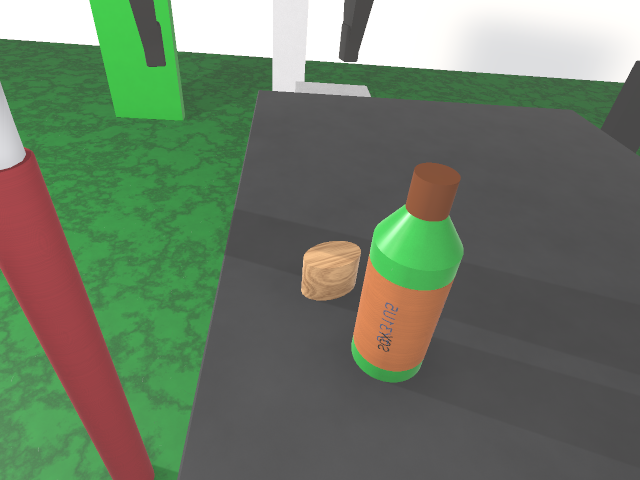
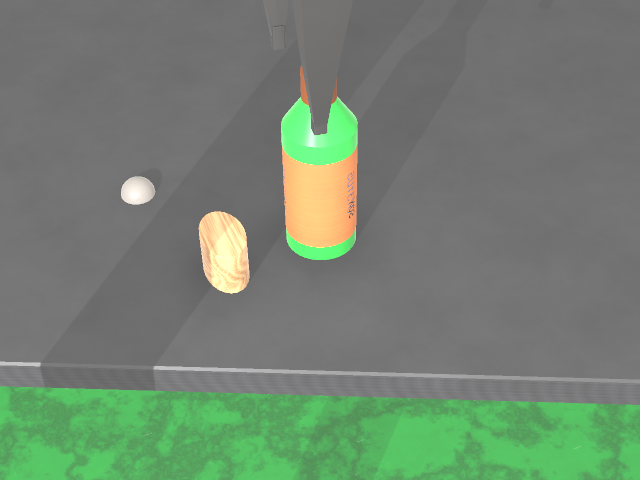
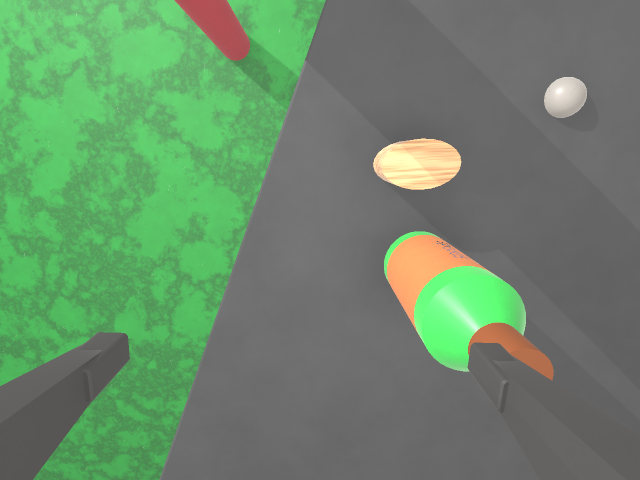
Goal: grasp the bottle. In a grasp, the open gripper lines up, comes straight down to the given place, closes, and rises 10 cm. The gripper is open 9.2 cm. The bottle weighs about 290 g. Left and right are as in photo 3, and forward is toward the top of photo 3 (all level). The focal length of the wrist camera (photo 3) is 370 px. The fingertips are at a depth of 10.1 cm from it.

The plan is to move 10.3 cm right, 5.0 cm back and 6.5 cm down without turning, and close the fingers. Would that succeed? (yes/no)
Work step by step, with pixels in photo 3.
Open fingertips: (427, 371) and (617, 376)
Their height above the table: 16.3 cm
Way in: clear.
The fingers overlap it by 0.9 cm from their tips.
Width at the pads: 2.7 cm
Once gripped, the pads press on it about 10° from head-on.
Weight: about 290 g
Center of mass: (444, 293), 0.5 cm horizontally from the middle of where it's gripped
The pads can hold that.
Answer: yes

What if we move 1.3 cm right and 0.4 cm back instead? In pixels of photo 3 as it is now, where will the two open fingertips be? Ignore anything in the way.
(180, 360) and (514, 368)

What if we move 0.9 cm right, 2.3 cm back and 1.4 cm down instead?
(188, 390) and (472, 397)

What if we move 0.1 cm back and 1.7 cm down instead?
(156, 323) and (446, 331)

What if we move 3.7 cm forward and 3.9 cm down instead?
(171, 193) and (433, 203)

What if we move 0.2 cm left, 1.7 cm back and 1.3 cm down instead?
(149, 376) and (441, 383)
